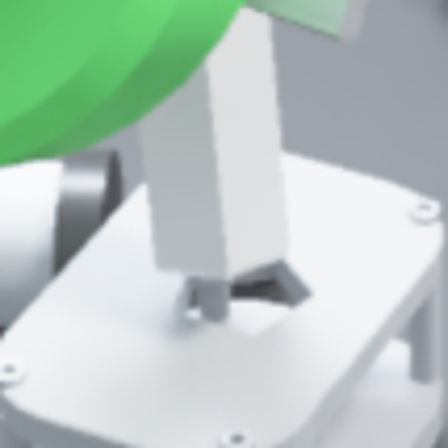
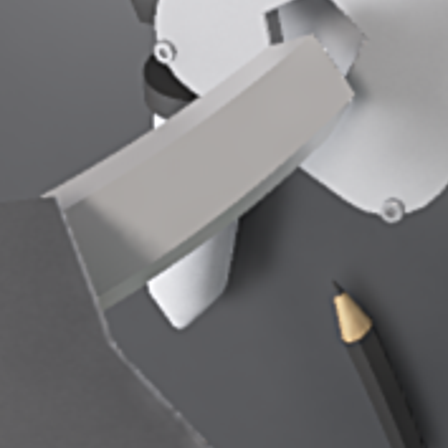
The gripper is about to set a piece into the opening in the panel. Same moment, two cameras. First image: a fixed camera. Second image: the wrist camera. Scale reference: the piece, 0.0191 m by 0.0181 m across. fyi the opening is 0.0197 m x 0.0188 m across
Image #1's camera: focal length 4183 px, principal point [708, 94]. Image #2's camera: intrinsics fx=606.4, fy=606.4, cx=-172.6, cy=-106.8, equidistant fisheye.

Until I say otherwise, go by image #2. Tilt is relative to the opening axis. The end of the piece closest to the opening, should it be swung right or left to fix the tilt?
It should be swung left.
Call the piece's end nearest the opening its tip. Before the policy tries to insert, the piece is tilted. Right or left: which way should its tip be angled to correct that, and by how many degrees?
Left, 12.1 degrees
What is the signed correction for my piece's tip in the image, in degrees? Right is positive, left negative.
-12.1°
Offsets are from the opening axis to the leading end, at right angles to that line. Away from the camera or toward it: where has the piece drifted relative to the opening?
Away from it
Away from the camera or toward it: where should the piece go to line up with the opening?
Toward it
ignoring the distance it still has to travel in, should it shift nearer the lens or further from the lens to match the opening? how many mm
nearer the lens, 0.8 mm
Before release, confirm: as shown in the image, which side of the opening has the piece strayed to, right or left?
Right
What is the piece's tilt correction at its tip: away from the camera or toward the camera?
The tip needs 12.7° away from the camera.
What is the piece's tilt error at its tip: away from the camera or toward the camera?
The tip is off by 12.7° toward the camera.
